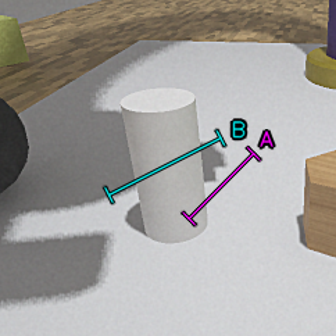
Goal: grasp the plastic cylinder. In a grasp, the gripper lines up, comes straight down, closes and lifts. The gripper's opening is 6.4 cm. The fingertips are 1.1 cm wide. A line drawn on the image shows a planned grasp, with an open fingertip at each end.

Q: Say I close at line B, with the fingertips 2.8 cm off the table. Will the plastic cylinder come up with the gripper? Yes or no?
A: Yes
